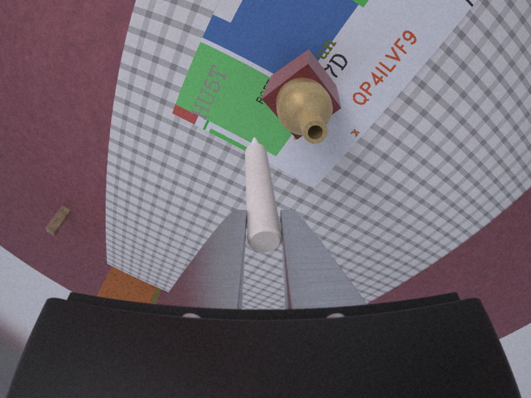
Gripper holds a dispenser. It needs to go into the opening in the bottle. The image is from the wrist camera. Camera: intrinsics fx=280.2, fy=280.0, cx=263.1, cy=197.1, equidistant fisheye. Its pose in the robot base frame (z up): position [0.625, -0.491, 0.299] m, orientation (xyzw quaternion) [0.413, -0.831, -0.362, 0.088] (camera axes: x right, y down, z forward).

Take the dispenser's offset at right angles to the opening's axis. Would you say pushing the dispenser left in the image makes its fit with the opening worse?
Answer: Yes

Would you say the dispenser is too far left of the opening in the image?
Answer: Yes

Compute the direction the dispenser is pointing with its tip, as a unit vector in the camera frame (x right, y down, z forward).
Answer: [-0.07, -0.57, 0.82]

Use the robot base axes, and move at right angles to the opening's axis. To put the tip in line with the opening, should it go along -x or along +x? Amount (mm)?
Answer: -x, 25 mm

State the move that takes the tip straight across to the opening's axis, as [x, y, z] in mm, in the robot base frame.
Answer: [-24.6, -31.5, -6.4]

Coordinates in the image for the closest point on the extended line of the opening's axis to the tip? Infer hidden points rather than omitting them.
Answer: (317, 136)

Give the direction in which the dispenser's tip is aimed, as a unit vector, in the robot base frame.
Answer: [0.04, 0.26, -0.97]

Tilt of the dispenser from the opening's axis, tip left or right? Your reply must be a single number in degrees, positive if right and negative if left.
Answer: -4.0

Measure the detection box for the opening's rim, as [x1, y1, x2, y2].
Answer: [307, 125, 322, 139]

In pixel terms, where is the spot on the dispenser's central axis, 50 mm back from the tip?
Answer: (258, 178)

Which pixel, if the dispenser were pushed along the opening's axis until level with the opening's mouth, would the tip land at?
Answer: (254, 134)

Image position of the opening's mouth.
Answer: (315, 132)

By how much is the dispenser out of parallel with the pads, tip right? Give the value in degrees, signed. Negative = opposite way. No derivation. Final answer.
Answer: -3.9

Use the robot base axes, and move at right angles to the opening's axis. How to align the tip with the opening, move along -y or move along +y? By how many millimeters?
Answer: -y, 32 mm

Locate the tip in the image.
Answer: (254, 138)

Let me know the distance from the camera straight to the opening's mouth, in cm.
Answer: 19.0 cm
